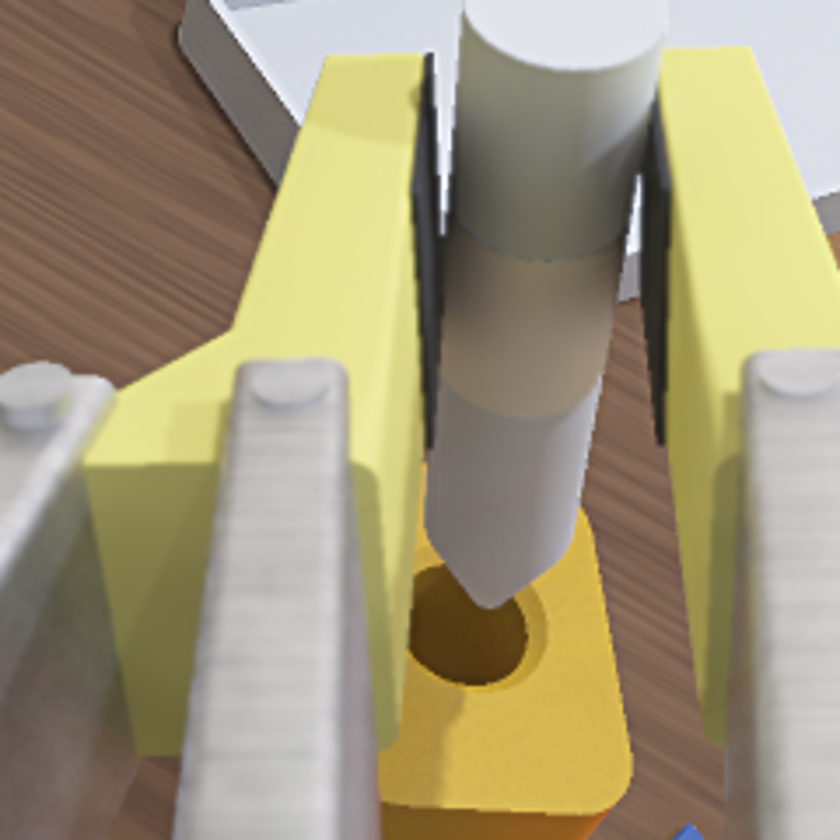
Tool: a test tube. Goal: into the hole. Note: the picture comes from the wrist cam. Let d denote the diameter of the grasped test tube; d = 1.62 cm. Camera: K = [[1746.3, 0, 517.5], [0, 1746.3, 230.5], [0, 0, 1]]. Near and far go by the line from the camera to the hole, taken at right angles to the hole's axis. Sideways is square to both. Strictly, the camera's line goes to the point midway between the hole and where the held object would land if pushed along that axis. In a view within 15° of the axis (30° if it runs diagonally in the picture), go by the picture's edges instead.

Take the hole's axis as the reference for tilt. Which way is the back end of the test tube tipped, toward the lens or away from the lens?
Toward the lens
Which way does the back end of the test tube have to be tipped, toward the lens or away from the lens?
Away from the lens
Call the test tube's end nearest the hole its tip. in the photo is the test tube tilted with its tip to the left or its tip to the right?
right
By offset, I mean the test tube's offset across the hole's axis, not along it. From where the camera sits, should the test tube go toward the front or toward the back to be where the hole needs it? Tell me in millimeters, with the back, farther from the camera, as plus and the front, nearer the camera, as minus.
+5.3 mm
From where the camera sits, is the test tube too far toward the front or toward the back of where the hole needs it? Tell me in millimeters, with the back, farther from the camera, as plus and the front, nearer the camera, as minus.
-5.3 mm
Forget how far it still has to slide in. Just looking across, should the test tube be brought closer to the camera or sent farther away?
farther away
